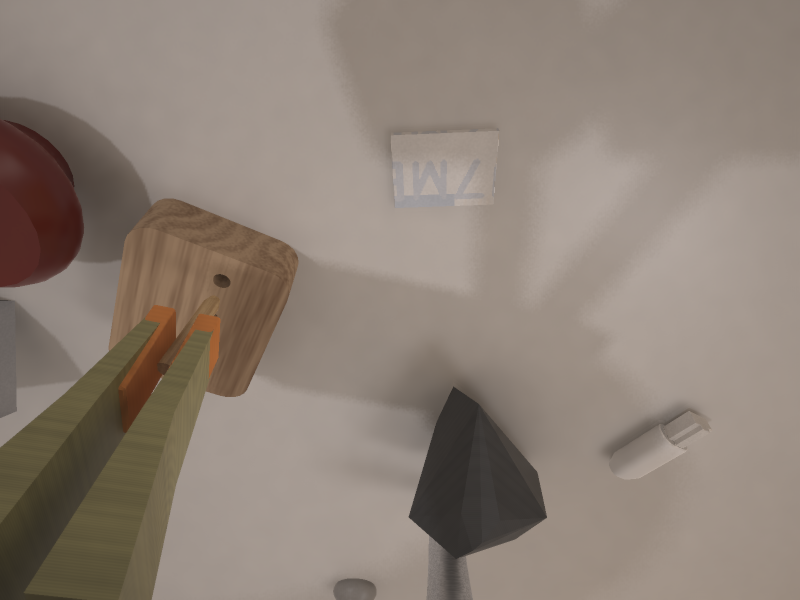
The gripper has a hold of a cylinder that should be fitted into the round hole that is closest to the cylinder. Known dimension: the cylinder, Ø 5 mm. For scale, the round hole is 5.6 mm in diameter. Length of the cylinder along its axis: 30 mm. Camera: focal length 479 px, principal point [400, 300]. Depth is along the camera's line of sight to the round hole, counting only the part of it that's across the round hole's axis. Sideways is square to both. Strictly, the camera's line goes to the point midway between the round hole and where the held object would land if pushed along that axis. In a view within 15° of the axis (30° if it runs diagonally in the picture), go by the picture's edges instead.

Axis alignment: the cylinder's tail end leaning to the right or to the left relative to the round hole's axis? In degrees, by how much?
left, 6°
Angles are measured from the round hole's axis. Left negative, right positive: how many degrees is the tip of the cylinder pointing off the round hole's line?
6°
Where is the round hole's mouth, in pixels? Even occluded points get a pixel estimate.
[221, 281]
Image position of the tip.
[214, 299]
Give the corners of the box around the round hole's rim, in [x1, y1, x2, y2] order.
[212, 274, 230, 287]
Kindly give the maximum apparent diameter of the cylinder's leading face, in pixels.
11 px
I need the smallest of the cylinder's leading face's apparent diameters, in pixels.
7 px
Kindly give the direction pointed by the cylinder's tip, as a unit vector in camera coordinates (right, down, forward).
[0.13, -0.61, 0.78]
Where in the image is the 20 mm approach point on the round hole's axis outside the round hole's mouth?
[201, 322]
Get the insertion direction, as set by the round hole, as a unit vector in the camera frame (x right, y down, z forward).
[0.01, -0.64, 0.77]
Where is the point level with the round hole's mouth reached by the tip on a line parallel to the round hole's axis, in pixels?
[222, 283]
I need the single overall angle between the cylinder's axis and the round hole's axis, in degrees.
7°
